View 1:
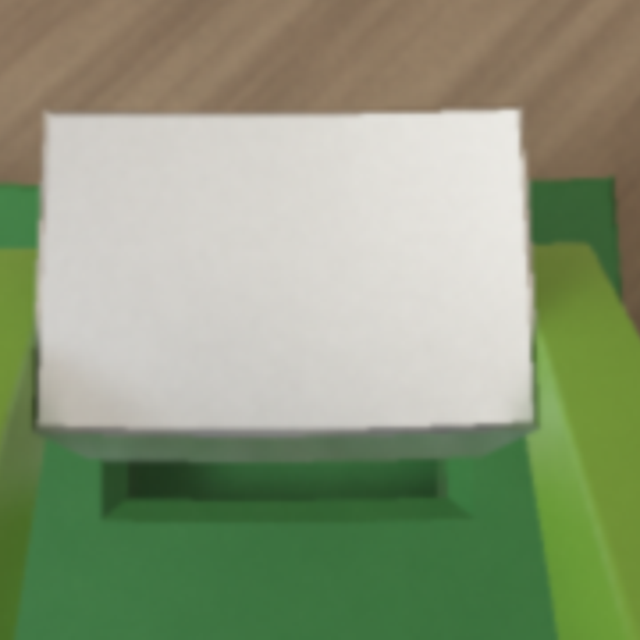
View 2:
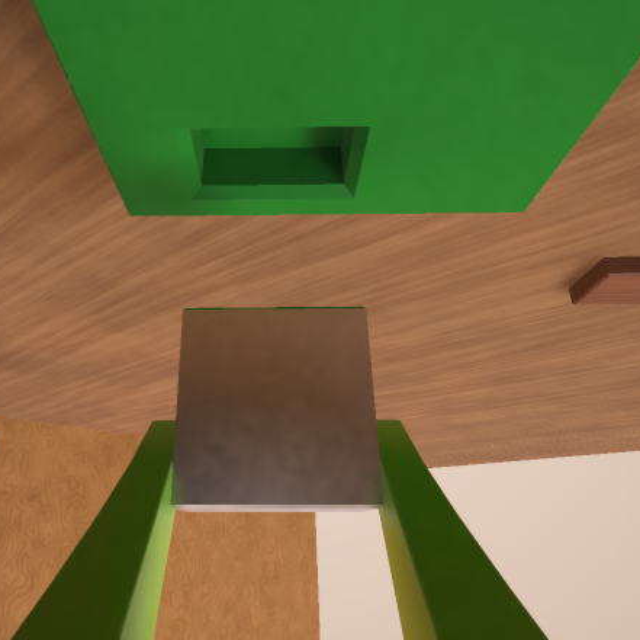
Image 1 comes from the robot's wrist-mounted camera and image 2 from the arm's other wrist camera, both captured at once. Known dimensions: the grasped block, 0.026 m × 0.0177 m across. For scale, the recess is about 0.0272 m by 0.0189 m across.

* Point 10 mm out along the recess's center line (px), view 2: (272, 217)
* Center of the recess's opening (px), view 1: (286, 391)
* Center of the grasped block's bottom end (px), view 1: (286, 334)
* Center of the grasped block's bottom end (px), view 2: (274, 325)
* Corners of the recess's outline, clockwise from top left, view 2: (188, 136), (356, 133), (344, 193), (201, 194)
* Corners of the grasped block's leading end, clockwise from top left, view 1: (98, 208), (472, 205), (481, 456), (91, 459)
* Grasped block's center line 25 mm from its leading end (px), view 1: (284, 270)
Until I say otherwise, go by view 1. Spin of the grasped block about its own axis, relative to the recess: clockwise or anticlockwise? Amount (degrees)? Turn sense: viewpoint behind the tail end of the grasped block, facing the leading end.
0 degrees
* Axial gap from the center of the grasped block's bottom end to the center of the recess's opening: 28.2 mm
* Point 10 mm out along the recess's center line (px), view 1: (287, 381)
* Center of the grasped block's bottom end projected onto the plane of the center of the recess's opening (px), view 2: (272, 171)
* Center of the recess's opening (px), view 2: (272, 166)
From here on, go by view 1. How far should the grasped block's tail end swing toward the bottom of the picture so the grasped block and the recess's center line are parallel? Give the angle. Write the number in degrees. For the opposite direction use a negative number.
1
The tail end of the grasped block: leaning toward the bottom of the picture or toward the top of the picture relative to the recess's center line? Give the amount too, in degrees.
Up, 1 degree
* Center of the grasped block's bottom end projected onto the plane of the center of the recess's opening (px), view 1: (286, 374)
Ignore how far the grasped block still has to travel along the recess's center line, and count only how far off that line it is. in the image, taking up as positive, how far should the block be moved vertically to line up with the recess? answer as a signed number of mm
-1.5 mm
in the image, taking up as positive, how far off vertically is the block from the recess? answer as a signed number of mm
+1.5 mm
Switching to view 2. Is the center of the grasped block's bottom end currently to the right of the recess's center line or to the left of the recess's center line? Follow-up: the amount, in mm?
Right, 0.1 mm
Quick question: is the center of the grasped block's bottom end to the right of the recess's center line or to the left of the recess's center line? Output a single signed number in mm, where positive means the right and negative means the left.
0.1
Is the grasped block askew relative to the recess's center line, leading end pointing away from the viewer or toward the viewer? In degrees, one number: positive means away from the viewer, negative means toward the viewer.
-1
